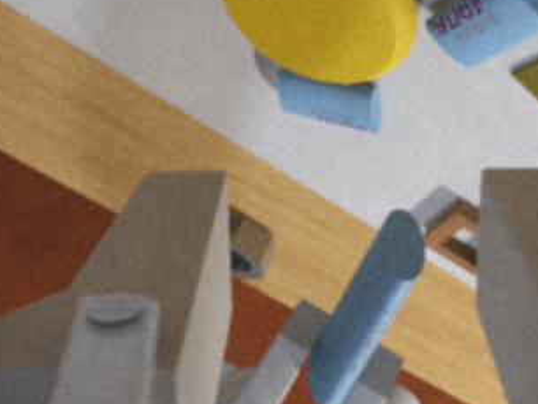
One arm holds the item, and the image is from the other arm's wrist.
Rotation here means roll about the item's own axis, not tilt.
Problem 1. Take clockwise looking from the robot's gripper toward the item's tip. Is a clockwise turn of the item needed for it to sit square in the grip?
no
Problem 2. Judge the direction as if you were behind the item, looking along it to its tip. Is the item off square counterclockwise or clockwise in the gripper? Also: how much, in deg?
clockwise, 16°
